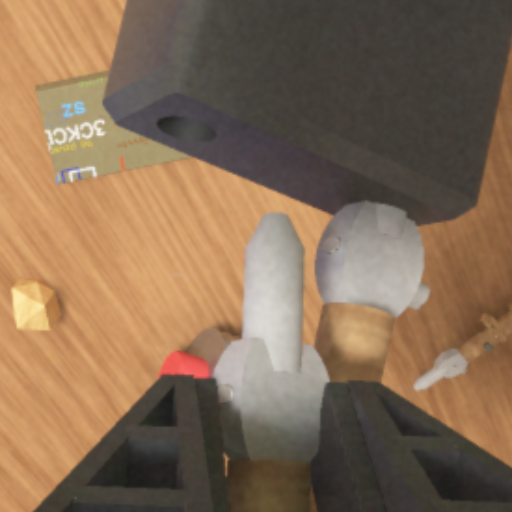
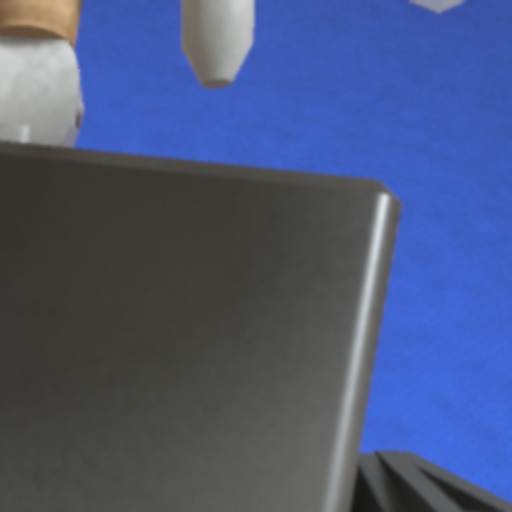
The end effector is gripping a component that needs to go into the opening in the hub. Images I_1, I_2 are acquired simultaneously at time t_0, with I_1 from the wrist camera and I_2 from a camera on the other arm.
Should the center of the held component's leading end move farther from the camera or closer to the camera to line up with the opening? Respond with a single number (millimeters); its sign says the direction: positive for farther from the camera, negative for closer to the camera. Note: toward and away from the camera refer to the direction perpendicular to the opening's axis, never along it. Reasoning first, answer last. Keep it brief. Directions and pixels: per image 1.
Image 1: tip at (275, 215), opening at (186, 129)
Image 2: tip at (216, 83), opening at (301, 200)
Let g be the gap along the axis, d the offset away from image 1's camera, and s the offset to the right in image 1
s ≈ 10.4 mm
In image 1 it looks 6.0 mm out along the axis: 0.94 g + 0.35 d - 0.02 s = 6.0
In image 2 it looks 8.6 mm out along the axis: 0.94 g - 0.27 d + 0.18 s = 8.6
Solving: g = 6.9 mm, d = -0.8 mm
Answer: 0.8

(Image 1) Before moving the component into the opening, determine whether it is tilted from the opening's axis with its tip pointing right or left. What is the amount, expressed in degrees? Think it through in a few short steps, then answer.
Tip at (275, 215)
20 mm back along its center line: (270, 421)
If it were straight, that would be at (230, 415)
The difference has a component of 39.9 px right
At about 10.56 px/mm, that's 39.9 / 10.56 = 3.8 mm
Its rear end leans asin(3.8 / 20) = 11° that way, so its tip points left
Answer: 11 deg left
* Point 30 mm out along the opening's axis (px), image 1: (117, 423)
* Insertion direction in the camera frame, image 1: [0.23, -0.97, 0.06]
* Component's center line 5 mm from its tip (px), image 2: (217, 22)
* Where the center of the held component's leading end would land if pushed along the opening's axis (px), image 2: (202, 165)
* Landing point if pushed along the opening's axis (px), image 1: (291, 148)
